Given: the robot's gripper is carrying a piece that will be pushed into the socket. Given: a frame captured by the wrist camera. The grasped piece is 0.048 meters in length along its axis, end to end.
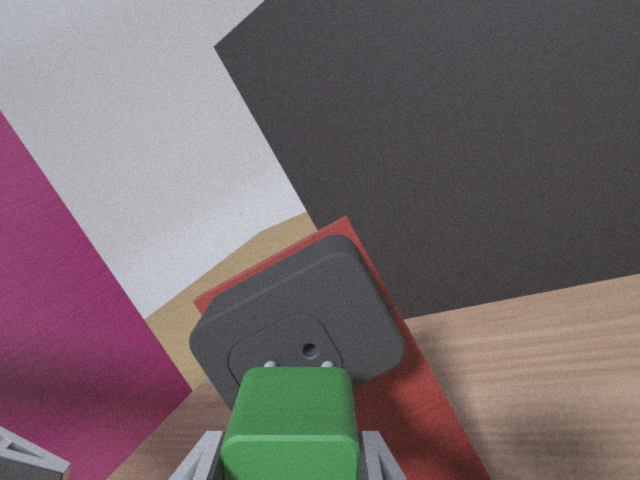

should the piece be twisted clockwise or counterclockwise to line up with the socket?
counterclockwise
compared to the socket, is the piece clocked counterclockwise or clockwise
clockwise
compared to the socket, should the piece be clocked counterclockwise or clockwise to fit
counterclockwise
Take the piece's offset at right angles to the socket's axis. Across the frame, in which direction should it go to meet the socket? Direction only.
left
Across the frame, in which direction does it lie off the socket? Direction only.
right
